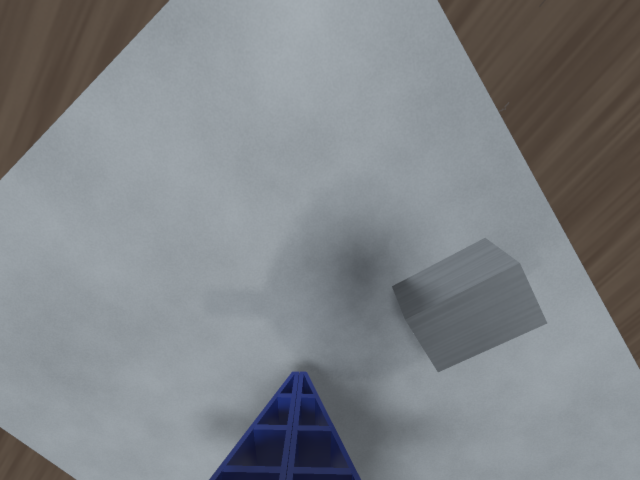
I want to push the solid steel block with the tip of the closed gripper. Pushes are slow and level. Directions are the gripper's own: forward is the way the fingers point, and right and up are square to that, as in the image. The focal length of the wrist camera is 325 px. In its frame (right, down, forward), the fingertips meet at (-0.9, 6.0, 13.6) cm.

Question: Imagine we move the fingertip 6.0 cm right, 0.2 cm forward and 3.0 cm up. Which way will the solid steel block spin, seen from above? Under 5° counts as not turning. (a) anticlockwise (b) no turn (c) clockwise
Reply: a

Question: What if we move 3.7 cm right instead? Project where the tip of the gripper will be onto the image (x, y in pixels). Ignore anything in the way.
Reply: (387, 383)

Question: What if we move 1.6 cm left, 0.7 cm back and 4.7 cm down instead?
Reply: (266, 470)
